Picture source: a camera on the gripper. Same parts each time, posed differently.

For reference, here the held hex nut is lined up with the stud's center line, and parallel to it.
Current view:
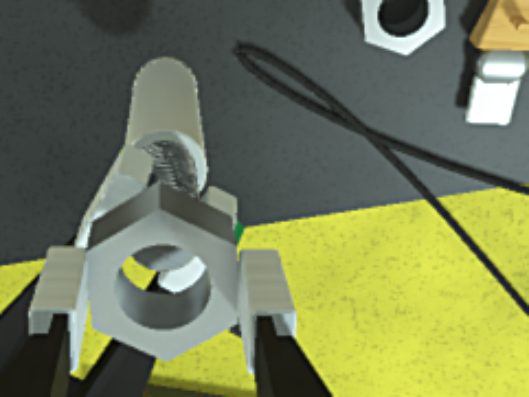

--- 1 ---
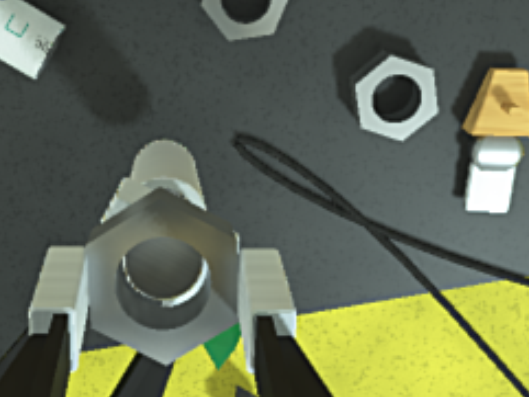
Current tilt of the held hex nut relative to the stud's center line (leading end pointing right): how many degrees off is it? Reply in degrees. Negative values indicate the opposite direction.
0
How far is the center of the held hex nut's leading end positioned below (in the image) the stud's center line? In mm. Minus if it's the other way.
0.0
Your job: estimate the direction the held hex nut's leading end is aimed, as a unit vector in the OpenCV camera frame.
[0.01, -0.21, 0.98]

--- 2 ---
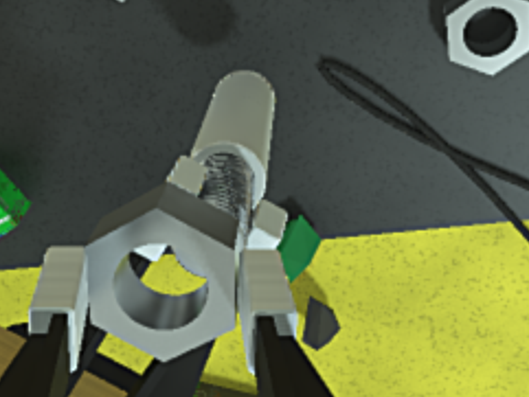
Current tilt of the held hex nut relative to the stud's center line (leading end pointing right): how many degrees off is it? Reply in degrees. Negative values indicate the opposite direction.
0
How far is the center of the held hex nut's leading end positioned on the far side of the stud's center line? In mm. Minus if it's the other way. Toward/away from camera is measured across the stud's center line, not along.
-4.4
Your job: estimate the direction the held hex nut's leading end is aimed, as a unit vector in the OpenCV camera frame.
[0.16, -0.39, 0.91]

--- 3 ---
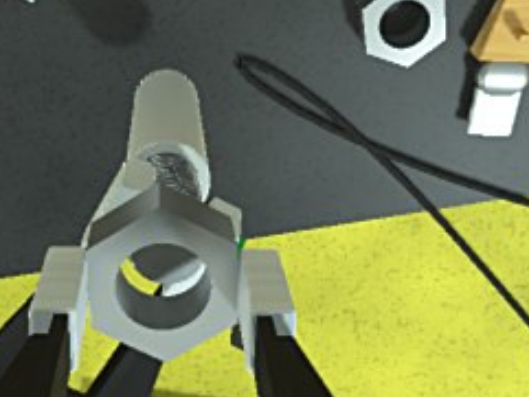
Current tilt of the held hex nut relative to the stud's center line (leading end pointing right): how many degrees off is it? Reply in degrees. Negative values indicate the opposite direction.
0
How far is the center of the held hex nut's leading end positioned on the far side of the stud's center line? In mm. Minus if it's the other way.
-1.4
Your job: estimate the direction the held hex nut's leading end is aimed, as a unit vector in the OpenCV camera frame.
[0.00, -0.37, 0.93]

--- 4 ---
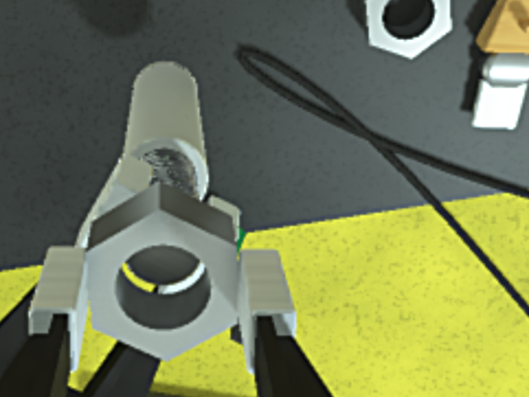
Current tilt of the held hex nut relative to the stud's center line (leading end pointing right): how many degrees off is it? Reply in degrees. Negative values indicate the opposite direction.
0
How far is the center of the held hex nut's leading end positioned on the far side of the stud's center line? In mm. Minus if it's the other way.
0.0
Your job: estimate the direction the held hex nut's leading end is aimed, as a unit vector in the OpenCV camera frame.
[0.01, -0.41, 0.91]

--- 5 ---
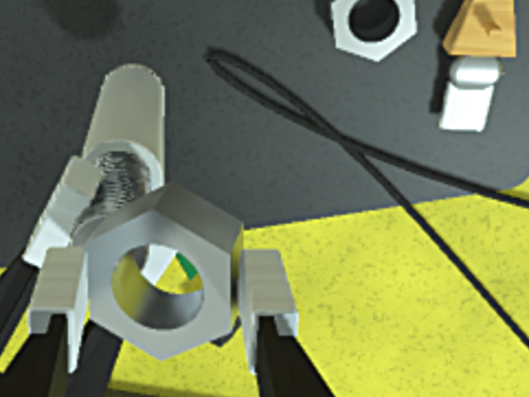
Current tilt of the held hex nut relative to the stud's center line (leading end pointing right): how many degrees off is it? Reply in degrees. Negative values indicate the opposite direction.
14
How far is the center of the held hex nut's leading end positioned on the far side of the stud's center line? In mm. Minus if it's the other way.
-2.7
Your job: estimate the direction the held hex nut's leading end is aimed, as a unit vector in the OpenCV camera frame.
[0.26, -0.40, 0.88]

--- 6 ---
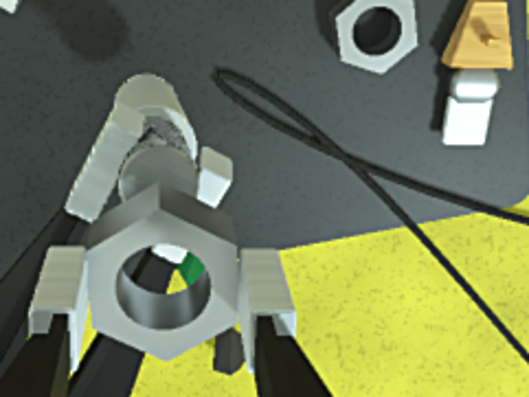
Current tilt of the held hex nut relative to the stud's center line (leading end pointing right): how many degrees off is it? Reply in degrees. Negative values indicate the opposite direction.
3
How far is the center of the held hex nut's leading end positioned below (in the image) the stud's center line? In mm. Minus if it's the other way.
15.0
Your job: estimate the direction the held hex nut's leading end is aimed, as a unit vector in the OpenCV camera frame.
[0.01, -0.40, 0.92]

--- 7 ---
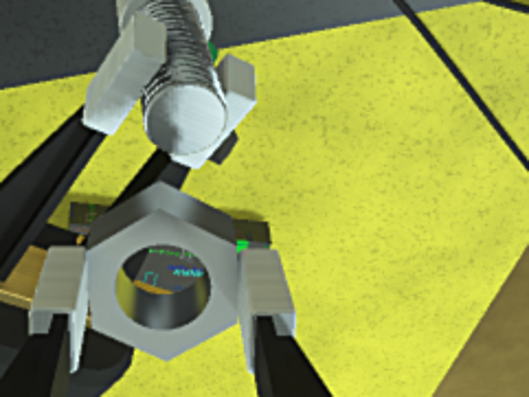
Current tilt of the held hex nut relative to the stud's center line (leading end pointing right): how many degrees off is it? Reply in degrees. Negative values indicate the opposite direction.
3
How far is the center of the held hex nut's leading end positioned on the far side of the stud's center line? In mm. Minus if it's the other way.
25.0
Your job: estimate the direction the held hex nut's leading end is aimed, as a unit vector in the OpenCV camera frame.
[0.01, -0.40, 0.92]
